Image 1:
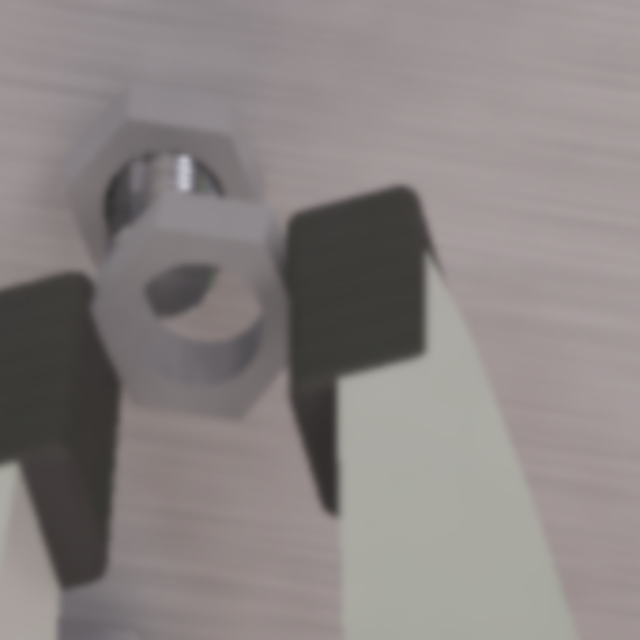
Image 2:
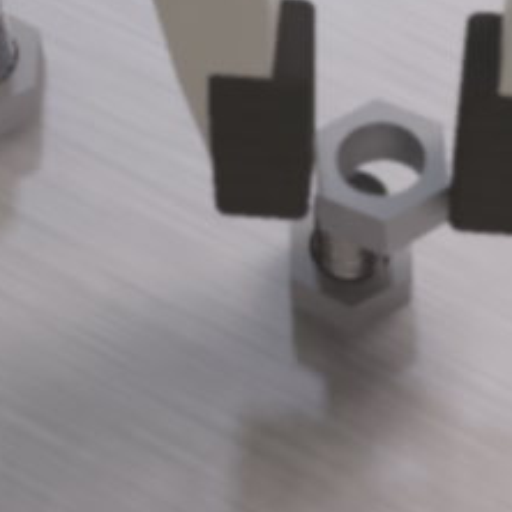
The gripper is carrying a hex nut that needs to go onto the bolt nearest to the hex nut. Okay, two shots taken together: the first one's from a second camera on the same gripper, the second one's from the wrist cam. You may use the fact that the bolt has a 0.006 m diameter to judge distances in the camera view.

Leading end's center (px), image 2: (382, 197)
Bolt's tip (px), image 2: (351, 200)

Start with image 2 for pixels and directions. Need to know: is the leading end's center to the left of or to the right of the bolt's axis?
Right

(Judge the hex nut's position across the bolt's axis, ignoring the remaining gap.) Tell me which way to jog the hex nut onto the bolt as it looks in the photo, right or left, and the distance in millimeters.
Left, 2.3 millimeters
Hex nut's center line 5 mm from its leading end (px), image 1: (198, 324)

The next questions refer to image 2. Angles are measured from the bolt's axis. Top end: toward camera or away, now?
away

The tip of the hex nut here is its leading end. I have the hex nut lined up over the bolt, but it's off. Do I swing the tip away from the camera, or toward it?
Away from the camera.
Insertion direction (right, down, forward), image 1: [0.00, -0.25, 0.97]

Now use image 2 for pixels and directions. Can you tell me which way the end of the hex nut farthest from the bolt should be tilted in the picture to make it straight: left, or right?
Right

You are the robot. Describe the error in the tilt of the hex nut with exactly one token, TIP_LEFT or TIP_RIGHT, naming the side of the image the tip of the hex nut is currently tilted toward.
TIP_RIGHT
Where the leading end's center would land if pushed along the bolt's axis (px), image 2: (382, 207)
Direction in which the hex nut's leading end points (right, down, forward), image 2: [0.00, 0.59, 0.81]
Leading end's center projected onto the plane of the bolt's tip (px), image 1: (207, 267)
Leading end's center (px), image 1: (206, 281)
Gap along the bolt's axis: 1.6 mm
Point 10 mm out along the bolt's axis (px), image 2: (353, 132)

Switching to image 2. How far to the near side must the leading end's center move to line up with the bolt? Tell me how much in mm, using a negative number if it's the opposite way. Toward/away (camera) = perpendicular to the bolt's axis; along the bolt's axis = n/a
-0.5
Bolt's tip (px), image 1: (161, 271)
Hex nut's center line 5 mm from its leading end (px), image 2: (380, 159)
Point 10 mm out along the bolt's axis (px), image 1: (156, 368)
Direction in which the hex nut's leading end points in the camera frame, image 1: [0.07, -0.19, 0.98]
